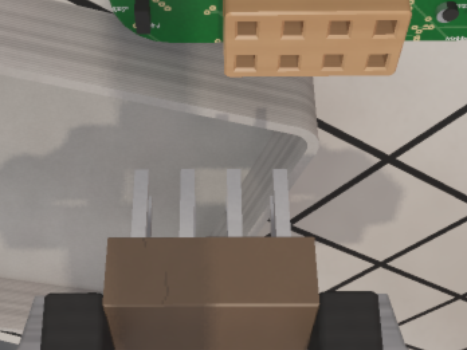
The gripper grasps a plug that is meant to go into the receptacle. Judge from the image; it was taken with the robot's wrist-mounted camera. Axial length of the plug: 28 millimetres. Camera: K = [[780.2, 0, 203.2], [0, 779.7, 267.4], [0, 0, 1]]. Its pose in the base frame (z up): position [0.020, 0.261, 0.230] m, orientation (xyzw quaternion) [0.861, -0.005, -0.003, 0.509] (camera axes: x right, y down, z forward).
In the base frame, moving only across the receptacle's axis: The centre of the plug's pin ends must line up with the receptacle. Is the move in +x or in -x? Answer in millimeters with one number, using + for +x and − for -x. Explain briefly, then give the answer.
Move right ≈ 19.5 mm, along [1.00, 0.08, 0.00]
Move away from the camera ≈ -11.6 mm, along [0.08, -1.00, 0.00]
x: 19.5 × 1.0 + -11.6 × 0.08 = 18.6 mm
Answer: 18.6
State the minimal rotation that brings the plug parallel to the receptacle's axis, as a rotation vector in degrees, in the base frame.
[2, 0, 0]
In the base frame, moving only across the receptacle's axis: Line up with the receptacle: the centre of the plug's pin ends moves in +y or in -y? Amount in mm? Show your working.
Move right ≈ 19.5 mm, along [1.00, 0.08, 0.00]
Move away from the camera ≈ -11.6 mm, along [0.08, -1.00, 0.00]
y: 19.5 × 0.08 + -11.6 × -1.0 = 13.2 mm
Answer: +y, 13.2 mm
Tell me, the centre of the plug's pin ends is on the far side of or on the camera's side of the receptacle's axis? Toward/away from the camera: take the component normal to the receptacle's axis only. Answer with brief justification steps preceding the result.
Leading end at [210, 186], receptacle at [314, 46]
Gap along the axis ≈ 20.7 mm
Pushed straight in, it lands at [210, 97]
Its miss has a component of 43.9 px away from the camera
Scale that way ≈ 3.77 px/mm
Offset = 43.9 / 3.77 = 11.6 mm
Answer: Far side
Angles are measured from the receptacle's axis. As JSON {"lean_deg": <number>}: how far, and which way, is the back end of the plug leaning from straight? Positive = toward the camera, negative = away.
{"lean_deg": 2}
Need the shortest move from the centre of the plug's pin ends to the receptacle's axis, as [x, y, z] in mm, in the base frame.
[18.4, 13.2, 0.0]
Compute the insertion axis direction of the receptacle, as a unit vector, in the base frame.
[0.00, 0.00, -1.00]
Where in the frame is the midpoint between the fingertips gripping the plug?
[211, 309]
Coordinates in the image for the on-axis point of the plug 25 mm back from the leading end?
[211, 310]
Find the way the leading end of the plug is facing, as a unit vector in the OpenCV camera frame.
[0.00, -0.86, 0.51]
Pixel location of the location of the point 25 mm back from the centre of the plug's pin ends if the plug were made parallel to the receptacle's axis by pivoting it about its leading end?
[211, 312]
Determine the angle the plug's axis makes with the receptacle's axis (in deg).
2°
